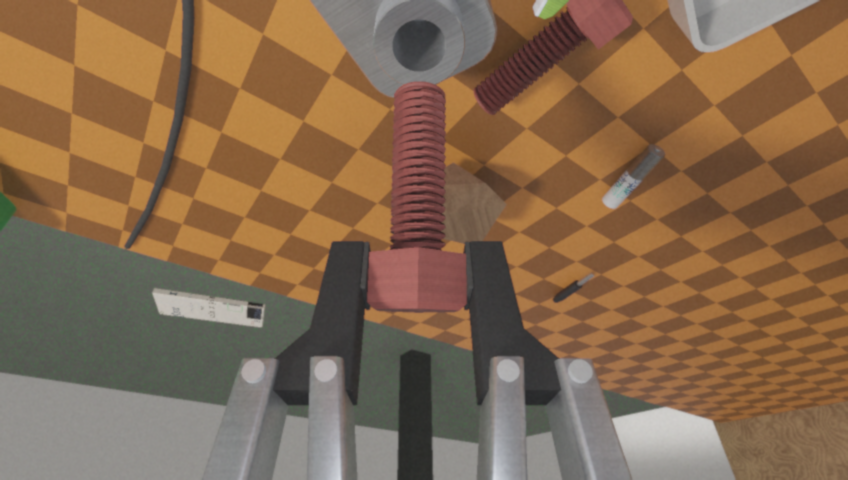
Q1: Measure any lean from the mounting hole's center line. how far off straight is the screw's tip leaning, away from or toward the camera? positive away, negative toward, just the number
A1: -24°

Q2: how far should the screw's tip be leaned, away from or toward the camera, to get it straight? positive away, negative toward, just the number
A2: +24°

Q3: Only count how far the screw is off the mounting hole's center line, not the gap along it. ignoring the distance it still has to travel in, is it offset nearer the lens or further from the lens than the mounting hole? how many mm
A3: further from the lens, 4.3 mm

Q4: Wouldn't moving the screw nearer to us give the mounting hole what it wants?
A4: Yes

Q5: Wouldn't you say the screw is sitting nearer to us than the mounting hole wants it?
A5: No
